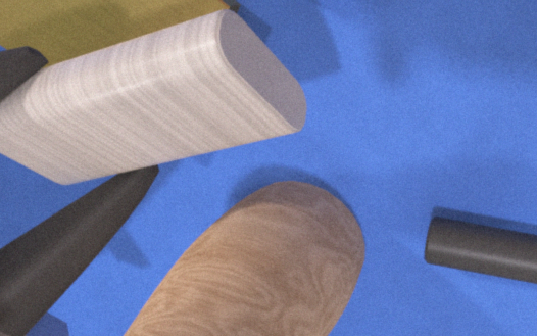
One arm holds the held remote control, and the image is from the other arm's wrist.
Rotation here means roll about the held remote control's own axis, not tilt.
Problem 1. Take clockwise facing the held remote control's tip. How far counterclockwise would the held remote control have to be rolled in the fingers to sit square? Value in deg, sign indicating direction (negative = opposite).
-12
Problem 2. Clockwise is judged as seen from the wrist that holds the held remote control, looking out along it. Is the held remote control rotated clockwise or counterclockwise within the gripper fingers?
Clockwise
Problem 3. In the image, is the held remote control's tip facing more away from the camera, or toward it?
Toward
